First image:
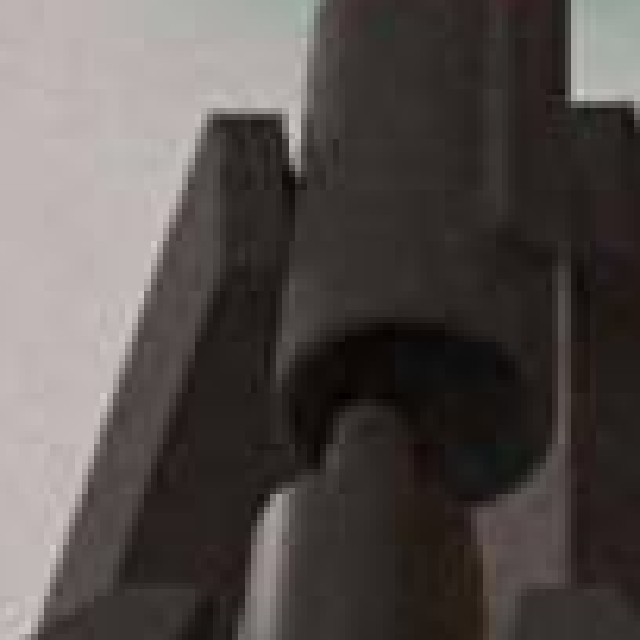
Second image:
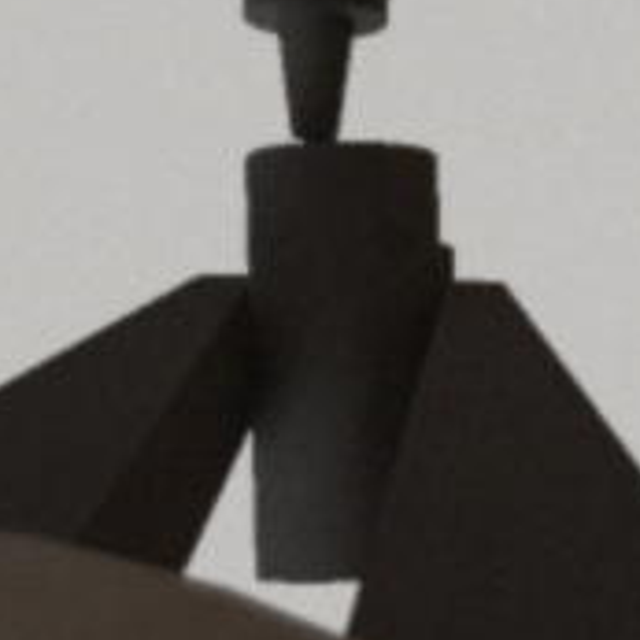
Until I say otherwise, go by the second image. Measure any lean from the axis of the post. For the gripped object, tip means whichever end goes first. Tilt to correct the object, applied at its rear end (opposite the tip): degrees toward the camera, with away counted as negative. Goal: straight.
3°
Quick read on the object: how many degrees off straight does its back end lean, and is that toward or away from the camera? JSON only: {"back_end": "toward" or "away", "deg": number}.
{"back_end": "away", "deg": 3}
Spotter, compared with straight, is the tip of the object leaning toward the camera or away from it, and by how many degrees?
Toward the camera, 3°
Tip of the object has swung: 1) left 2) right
1
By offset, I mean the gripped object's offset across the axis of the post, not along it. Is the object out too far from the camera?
No
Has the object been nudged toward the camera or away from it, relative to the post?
Toward it
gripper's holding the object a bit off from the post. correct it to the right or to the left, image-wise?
to the left
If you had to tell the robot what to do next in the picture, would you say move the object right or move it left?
I'd say move it left.
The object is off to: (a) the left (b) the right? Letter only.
b
